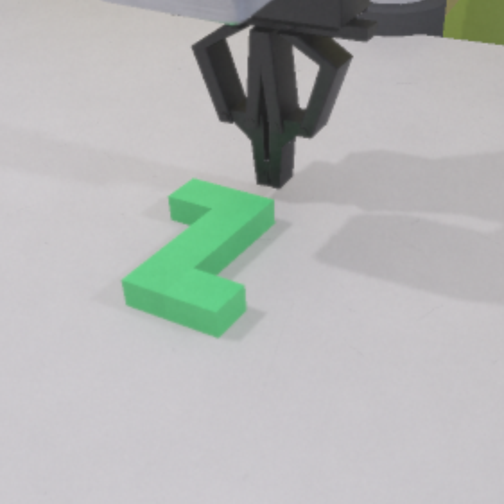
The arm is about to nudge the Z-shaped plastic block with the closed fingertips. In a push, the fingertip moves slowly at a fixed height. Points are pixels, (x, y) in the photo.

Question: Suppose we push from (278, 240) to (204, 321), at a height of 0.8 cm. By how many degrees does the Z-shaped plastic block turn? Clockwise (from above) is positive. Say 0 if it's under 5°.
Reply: 16
